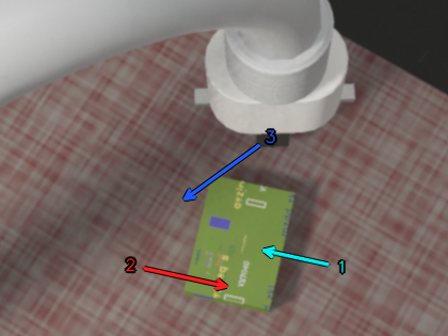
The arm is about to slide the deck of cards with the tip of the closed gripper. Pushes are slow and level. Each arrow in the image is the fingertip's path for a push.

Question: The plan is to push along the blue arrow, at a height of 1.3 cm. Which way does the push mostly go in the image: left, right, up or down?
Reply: left

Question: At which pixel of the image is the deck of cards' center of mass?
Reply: (240, 243)

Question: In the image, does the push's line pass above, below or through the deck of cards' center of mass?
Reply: Above it

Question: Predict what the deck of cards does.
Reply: It slides, and turns counterclockwise by about 30° (seen from above).
